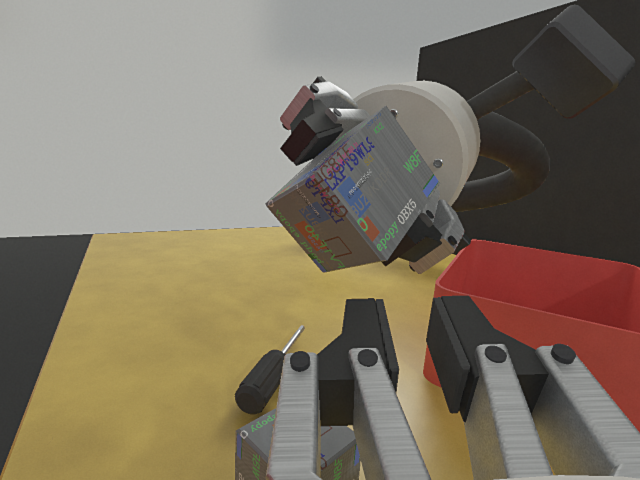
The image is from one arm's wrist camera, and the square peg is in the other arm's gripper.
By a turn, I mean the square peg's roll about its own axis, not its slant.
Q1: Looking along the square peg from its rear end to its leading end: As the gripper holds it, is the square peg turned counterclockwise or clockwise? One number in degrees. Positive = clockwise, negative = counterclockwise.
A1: -14.5

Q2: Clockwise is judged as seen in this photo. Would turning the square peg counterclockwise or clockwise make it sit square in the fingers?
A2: Counterclockwise

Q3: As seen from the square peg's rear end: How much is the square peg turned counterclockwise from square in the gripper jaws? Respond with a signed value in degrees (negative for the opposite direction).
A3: 14.5

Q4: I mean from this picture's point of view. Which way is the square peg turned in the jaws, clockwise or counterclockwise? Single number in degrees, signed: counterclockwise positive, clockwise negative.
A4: -14.5
